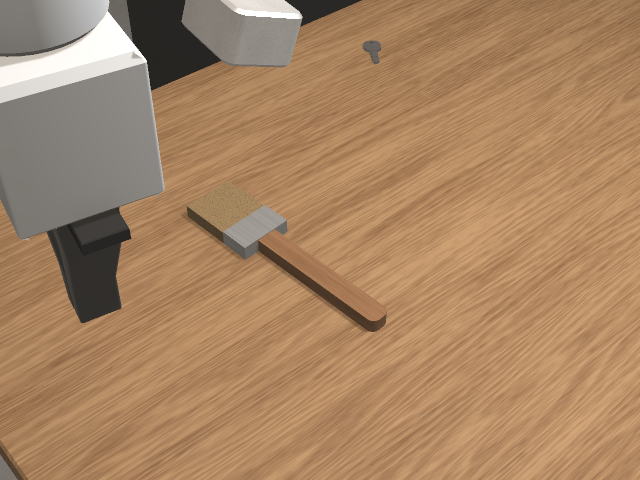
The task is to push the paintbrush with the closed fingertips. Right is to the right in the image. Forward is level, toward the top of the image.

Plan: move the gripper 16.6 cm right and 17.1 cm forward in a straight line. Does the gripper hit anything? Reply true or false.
false
